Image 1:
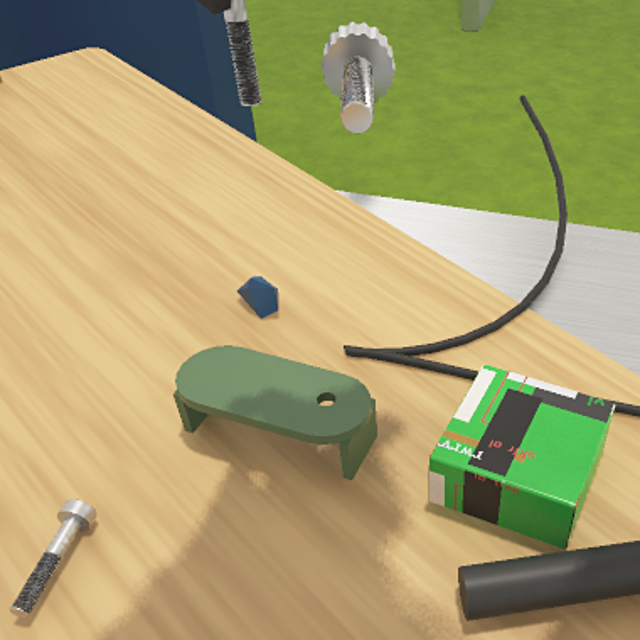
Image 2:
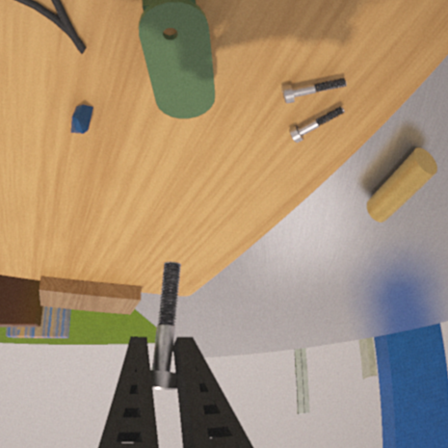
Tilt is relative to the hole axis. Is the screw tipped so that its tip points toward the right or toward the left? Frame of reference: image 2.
Its tip points toward the right.
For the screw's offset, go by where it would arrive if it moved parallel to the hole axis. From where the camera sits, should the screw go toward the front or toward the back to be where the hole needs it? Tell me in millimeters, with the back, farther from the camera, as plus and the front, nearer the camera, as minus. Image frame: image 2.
-12 mm
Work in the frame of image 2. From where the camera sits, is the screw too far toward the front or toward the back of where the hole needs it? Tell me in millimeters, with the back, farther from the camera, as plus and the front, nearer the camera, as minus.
+12 mm
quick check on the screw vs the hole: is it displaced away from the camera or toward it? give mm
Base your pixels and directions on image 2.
away from the camera, 12 mm
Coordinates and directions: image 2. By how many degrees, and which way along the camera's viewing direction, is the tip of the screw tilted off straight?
5.8° toward the camera
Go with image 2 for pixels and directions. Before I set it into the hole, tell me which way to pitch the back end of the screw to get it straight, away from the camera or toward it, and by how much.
Toward the camera by 5.8°
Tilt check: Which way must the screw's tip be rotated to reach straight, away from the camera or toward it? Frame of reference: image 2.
The tip must be rotated 5.8° away from the camera.
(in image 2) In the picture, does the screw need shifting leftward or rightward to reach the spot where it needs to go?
It needs shifting rightward.
